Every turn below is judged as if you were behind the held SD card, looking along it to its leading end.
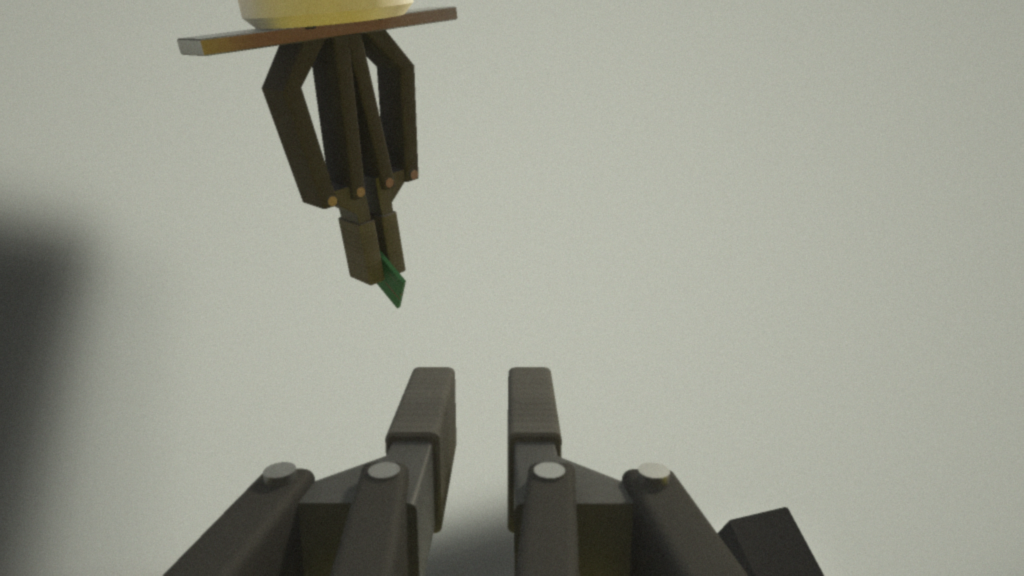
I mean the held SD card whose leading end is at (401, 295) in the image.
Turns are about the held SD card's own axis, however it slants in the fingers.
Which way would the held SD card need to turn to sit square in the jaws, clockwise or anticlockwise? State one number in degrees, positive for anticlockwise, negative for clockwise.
7
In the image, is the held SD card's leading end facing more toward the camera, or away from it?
toward
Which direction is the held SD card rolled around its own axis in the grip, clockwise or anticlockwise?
clockwise
